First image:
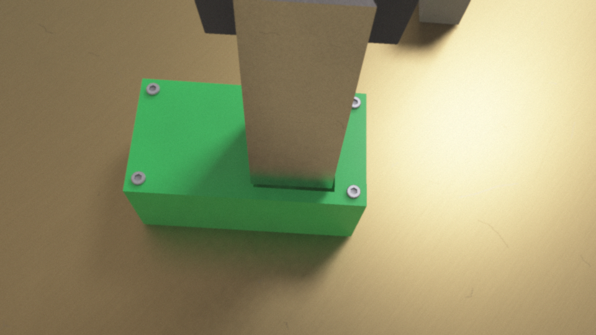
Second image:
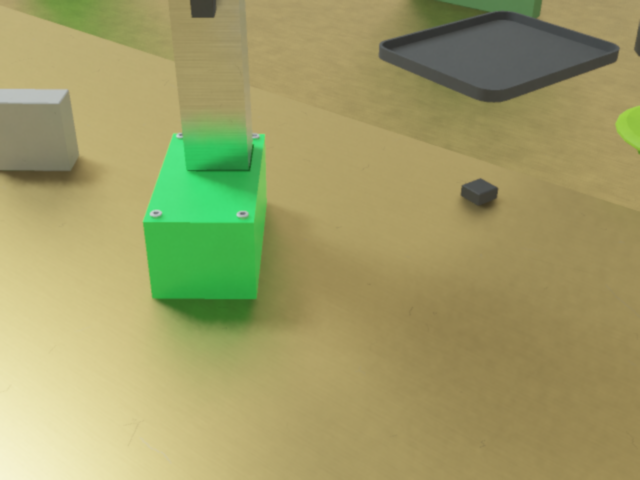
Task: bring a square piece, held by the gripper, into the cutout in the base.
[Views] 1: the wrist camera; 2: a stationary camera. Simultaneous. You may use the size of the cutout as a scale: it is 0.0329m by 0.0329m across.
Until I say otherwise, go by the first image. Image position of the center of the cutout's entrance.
(295, 152)
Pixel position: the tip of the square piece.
(293, 150)
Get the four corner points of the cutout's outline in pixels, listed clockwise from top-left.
(259, 114), (336, 119), (334, 192), (253, 187)
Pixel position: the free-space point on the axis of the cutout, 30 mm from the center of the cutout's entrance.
(300, 119)
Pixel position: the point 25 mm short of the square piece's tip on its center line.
(295, 122)
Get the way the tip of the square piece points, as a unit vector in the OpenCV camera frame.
[-0.03, 0.40, 0.91]
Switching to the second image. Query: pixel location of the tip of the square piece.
(220, 157)
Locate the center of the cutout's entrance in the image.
(221, 157)
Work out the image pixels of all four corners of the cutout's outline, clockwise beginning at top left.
(194, 143), (254, 144), (250, 171), (186, 171)
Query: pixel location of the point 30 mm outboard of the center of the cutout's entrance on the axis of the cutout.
(218, 105)
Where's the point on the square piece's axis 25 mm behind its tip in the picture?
(217, 114)
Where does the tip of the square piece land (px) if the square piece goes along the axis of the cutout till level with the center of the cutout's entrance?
(220, 158)
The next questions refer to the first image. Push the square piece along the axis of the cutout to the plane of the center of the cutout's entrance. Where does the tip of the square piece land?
(293, 151)
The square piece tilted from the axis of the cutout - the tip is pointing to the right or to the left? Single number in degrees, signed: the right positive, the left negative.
+1
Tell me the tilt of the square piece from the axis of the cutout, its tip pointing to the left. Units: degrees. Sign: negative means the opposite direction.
-1
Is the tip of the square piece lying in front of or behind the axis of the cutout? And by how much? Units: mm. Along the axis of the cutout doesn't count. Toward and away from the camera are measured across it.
0.3 mm behind
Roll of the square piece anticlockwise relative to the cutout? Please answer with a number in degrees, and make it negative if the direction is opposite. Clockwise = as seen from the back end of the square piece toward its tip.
0
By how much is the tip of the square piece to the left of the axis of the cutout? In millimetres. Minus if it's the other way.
+1.3
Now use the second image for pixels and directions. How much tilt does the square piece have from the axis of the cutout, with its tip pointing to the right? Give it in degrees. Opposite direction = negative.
+1
